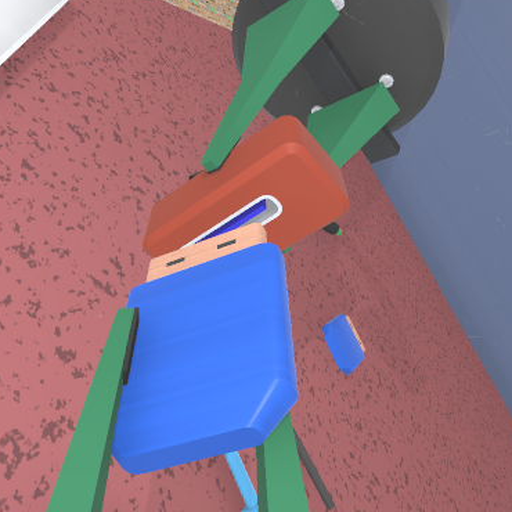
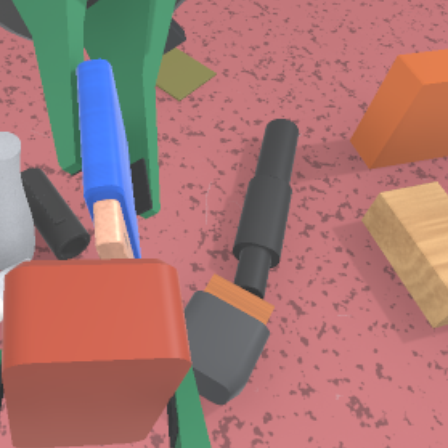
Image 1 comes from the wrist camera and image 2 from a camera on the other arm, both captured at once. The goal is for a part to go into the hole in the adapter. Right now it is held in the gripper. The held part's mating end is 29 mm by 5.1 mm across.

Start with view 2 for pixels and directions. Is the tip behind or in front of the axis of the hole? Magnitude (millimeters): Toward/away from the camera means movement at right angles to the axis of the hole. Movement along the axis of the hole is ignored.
1.9 mm behind
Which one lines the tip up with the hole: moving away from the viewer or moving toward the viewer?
Toward
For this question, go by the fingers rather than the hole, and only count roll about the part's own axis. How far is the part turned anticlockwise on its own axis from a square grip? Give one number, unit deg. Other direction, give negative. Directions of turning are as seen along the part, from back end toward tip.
30
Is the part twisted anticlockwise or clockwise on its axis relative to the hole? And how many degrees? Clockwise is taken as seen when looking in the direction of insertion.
14 deg clockwise
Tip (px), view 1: (206, 248)
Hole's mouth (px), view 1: (228, 232)
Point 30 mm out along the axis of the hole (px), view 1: (224, 324)
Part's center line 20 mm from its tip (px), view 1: (201, 313)
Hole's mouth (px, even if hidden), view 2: (92, 327)
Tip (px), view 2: (119, 276)
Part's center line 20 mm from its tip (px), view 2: (112, 193)
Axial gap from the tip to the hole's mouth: 10.8 mm
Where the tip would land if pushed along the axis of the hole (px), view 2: (124, 328)
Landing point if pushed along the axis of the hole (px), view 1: (209, 219)
